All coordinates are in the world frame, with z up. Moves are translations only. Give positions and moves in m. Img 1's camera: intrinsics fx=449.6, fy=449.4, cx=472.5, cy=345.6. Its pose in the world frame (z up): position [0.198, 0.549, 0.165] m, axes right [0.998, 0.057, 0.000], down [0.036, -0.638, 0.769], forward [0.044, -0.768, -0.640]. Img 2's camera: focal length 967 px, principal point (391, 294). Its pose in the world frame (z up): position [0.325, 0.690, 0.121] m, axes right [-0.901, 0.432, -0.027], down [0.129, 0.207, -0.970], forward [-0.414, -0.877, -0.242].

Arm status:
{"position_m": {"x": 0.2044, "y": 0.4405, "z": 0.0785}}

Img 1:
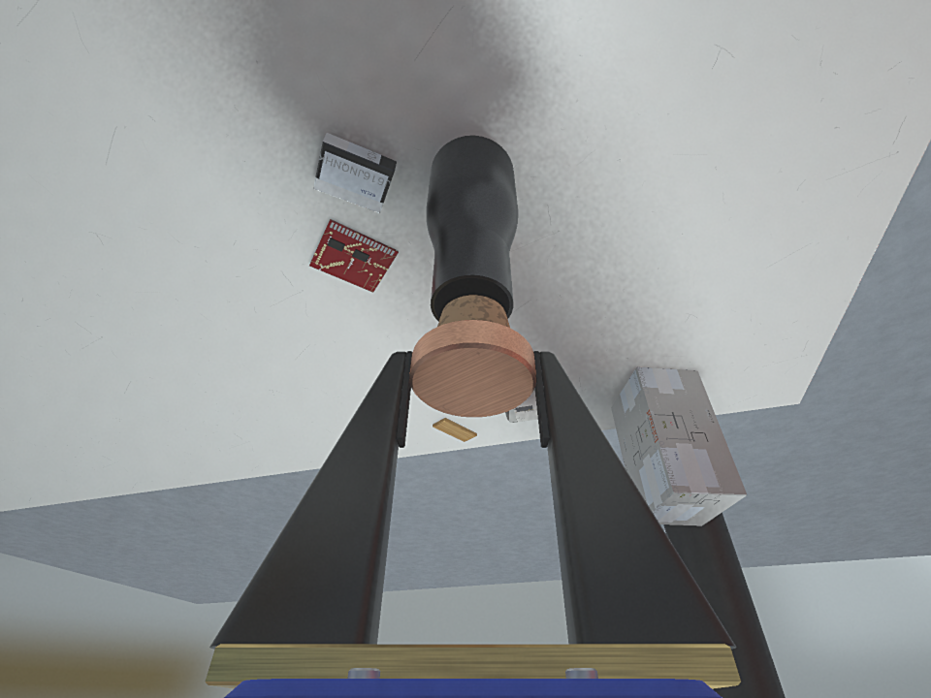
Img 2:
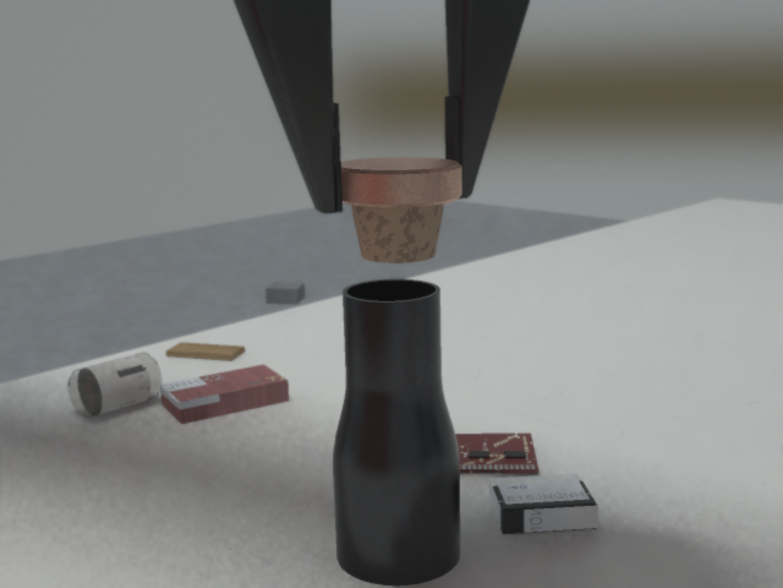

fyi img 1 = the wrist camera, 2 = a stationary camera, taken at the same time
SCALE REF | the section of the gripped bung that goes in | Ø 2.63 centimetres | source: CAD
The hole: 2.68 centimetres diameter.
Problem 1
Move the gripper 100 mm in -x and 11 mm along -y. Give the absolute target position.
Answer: {"x": 0.1044, "y": 0.4295, "z": 0.0785}
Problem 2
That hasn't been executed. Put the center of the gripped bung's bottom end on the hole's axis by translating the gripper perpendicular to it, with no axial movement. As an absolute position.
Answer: {"x": 0.2041, "y": 0.4344, "z": 0.0785}
